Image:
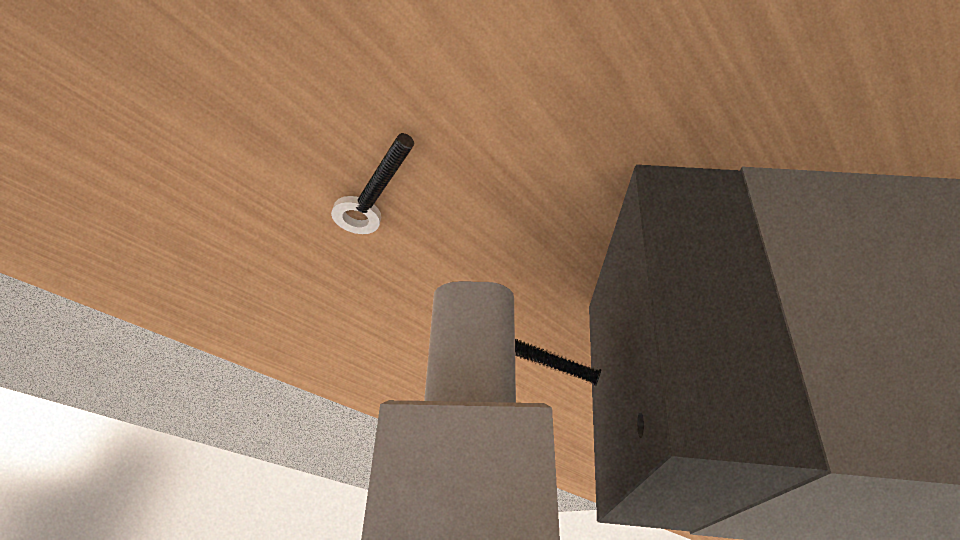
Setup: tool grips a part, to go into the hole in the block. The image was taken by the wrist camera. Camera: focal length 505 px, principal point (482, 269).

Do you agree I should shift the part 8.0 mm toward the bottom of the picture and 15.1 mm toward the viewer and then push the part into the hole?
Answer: No. Swing the part's rear end 16.2° toward the bottom of the picture and 7.6° toward the viewer, pivoting on its leading end. Then make that move, and guide it straight in.
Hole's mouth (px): (640, 424)
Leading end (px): (598, 378)
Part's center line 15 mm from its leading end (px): (531, 353)
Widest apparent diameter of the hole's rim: 26 px
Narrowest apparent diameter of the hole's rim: 7 px
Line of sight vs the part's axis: 88.0°
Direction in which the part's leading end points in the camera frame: [0.92, 0.31, -0.24]
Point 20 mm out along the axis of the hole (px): (526, 415)
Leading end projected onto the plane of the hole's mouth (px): (621, 379)
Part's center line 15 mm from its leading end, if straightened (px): (527, 372)
